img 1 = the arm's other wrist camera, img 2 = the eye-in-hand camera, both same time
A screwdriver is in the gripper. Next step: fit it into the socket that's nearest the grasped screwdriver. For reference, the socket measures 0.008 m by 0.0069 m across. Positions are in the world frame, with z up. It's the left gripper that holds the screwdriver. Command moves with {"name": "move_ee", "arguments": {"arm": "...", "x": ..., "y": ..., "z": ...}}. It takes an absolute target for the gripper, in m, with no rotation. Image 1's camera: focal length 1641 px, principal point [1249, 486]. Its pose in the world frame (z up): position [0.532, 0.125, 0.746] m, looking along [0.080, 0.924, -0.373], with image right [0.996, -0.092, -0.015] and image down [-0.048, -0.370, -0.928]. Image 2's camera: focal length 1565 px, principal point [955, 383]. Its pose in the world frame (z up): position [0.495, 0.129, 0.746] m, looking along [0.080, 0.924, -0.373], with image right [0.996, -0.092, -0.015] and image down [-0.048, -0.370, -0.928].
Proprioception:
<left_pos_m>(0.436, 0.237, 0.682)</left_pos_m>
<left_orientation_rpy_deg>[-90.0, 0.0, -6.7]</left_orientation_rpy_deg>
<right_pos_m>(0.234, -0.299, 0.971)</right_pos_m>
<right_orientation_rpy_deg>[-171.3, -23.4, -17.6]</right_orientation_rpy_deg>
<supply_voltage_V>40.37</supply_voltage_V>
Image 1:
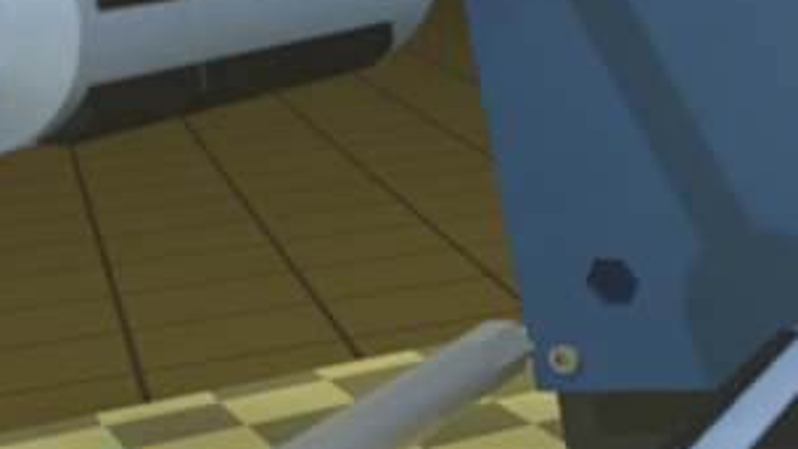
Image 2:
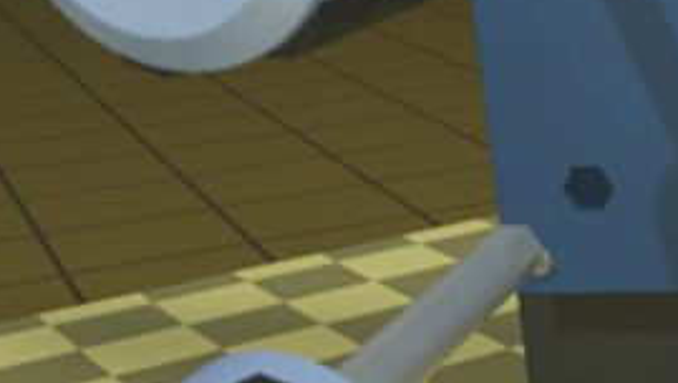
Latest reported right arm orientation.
[-171.3, -23.4, -17.6]
